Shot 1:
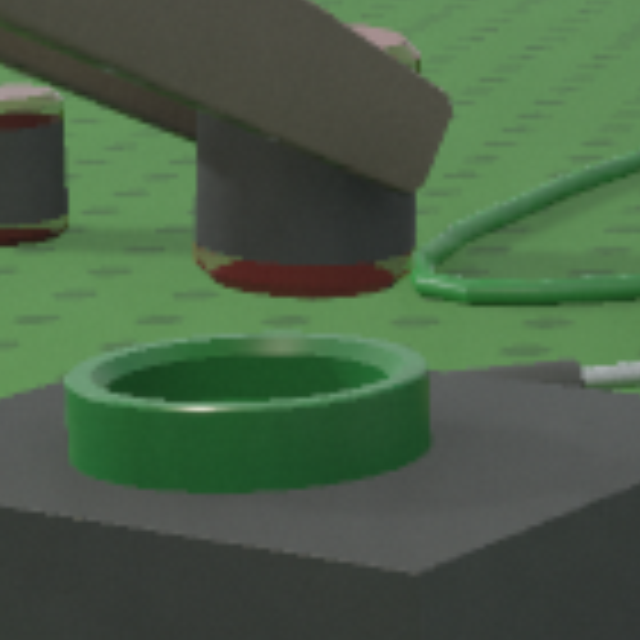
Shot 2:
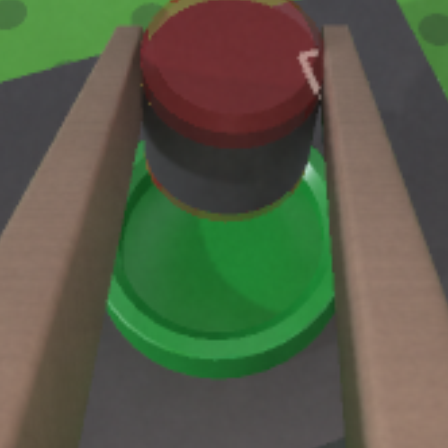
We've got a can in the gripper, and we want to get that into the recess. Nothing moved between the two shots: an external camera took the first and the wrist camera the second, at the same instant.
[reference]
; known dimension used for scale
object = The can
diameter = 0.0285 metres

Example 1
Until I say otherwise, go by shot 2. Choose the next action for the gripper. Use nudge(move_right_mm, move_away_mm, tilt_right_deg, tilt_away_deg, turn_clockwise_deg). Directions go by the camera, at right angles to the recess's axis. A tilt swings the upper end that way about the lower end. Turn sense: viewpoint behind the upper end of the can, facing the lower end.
nudge(-2.0, -8.7, -4, -2, 0)

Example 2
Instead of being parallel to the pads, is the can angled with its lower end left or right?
left
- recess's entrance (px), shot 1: x=245, y=368
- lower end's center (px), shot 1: x=303, y=277
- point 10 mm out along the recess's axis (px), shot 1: x=242, y=292
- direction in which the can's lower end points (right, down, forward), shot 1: [-0.01, 0.98, 0.17]
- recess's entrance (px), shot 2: x=220, y=226
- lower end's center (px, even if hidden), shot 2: x=226, y=153
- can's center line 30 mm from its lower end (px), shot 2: x=234, y=52
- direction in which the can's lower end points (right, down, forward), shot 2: [-0.07, 0.62, 0.78]
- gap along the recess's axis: 11 mm
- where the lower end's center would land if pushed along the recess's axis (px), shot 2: x=228, y=182
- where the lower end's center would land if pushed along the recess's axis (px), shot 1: x=307, y=359
